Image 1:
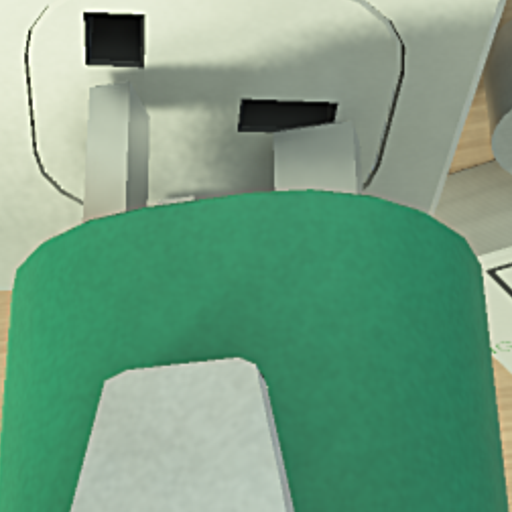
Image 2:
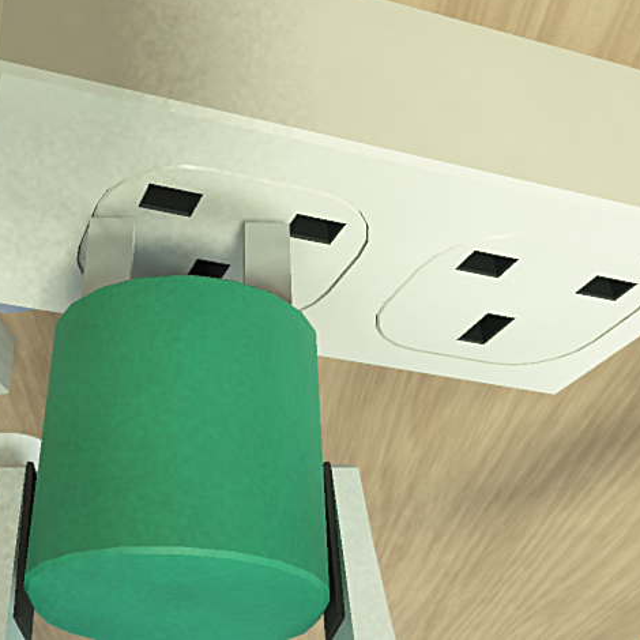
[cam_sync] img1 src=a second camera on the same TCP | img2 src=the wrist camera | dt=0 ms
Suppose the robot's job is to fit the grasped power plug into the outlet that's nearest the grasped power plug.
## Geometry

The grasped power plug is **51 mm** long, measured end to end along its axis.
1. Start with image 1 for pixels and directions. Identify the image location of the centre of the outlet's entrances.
[211, 114]

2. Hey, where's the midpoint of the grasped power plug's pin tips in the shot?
[243, 143]

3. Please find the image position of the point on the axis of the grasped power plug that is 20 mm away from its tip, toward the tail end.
[246, 323]

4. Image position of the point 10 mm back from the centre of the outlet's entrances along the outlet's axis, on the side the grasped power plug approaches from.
[210, 199]

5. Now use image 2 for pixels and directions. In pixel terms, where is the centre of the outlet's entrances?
[220, 251]

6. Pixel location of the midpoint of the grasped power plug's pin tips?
[188, 263]

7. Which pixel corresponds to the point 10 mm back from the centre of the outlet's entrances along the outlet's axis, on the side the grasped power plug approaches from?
[222, 308]

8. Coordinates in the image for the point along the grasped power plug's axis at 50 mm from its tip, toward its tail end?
[176, 596]

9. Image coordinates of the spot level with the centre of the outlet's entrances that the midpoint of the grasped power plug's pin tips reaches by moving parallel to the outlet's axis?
[188, 259]

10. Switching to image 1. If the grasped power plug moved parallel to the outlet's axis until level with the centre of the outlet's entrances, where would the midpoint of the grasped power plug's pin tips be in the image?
[243, 138]

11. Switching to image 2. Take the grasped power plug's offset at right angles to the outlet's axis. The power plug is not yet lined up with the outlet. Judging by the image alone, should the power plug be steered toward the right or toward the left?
Toward the right

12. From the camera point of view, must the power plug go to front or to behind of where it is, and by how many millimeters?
To front, 1.9 mm

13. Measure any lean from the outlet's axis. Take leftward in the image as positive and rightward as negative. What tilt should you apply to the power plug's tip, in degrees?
2°

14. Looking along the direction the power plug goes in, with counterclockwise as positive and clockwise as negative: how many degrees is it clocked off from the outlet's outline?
18°

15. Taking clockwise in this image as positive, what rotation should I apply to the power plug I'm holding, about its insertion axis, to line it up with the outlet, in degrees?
+18°

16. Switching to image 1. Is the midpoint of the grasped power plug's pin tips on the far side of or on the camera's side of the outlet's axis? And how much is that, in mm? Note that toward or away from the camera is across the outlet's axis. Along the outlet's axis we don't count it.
far side, 4.1 mm
